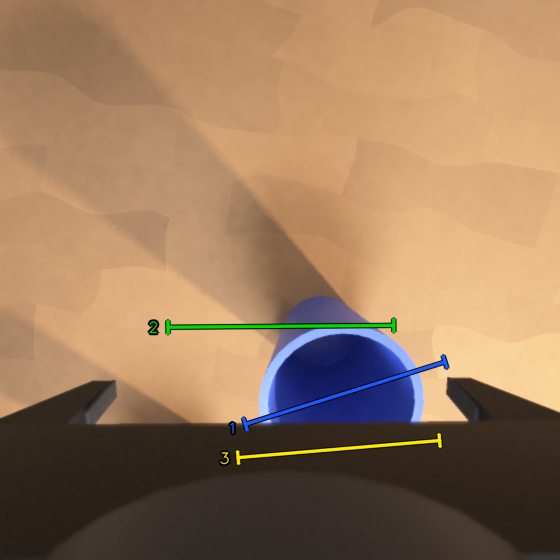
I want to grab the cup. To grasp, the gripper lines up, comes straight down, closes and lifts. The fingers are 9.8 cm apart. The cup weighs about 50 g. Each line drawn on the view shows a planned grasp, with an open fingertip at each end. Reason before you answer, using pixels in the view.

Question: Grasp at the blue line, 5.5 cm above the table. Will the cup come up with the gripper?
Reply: Open fingertips: [245, 424] and [445, 361]
Way in: clear.
The fingers overlap it by 3.2 cm from their tips.
Width at the pads: 5.8 cm
Once gripped, the pads press on it about 20° from head-on.
Weight: about 50 g
Center of mass: [328, 360], 1.3 cm horizontally from the middle of where it's gripped
The pads can hold that.
Answer: Yes.
